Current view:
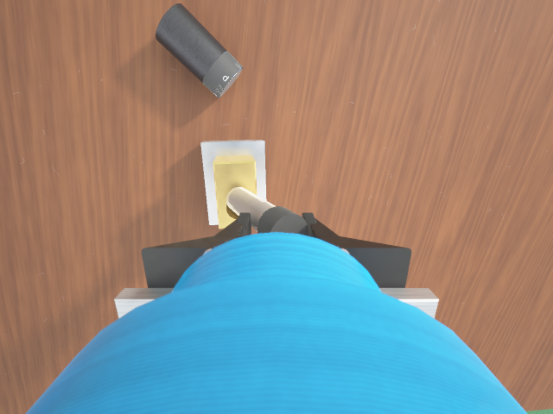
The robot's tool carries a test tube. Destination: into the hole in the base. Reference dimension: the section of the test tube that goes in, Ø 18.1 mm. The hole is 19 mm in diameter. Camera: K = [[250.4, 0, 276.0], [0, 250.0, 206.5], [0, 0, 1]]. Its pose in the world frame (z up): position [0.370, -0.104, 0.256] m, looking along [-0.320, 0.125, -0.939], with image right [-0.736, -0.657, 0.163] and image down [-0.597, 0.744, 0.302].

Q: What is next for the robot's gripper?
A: Tilt the test tube's rear end 18 degrees to the left, pivoting on its tip. Move the test tube 9 mm further from the camera. Then push it straight in.
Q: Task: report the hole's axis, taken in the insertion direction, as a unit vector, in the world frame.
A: [0.00, 0.00, -1.00]
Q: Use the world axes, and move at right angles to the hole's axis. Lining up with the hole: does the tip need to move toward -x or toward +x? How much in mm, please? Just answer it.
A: -x, 6 mm
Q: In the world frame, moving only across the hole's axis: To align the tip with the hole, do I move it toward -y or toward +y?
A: +y
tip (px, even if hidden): (237, 198)
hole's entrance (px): (238, 208)
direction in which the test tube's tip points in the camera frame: [-0.46, -0.26, 0.85]
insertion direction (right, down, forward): [-0.16, -0.30, 0.94]
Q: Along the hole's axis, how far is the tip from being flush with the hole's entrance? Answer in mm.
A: Hard to tell at this size: roughly 0 to 11 mm. A closer look would help.
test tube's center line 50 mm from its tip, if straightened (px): (239, 222)
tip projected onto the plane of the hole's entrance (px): (237, 196)
